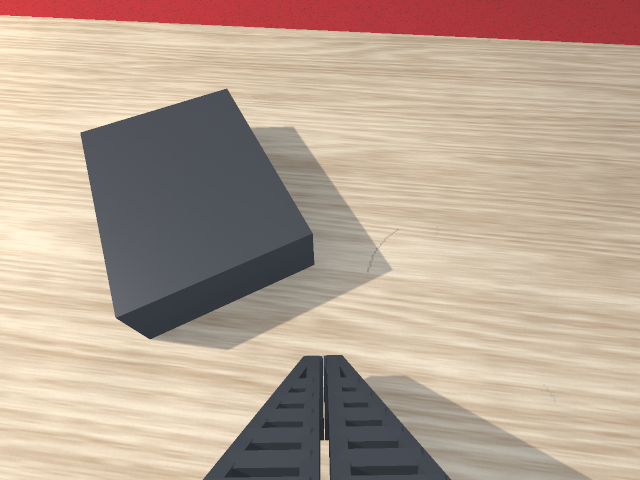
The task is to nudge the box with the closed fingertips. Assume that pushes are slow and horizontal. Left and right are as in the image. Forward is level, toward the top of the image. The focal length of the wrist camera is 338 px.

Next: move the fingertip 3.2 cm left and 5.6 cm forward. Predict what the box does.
It slides, and turns counterclockwise by about 10° (seen from above).

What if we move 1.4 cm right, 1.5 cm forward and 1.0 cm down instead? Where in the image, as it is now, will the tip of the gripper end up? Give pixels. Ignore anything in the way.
(365, 324)
